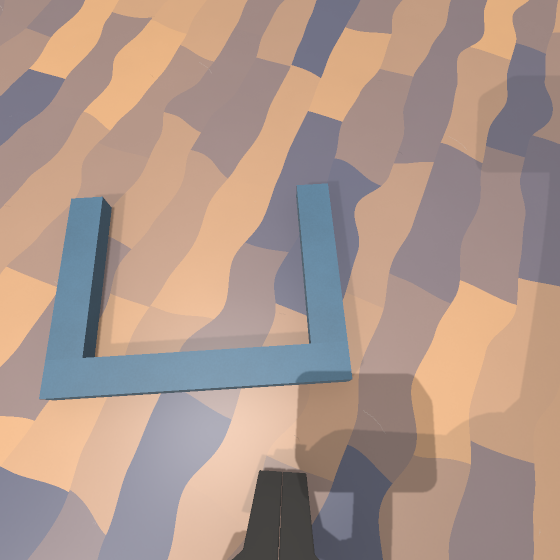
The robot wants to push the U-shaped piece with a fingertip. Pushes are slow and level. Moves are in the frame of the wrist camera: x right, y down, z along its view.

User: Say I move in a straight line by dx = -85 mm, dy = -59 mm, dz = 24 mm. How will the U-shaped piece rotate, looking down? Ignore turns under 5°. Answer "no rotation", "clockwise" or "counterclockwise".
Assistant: clockwise

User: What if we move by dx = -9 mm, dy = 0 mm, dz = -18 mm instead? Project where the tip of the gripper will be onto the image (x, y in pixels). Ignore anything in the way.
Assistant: (255, 512)

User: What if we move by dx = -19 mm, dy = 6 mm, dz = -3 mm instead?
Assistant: (232, 503)
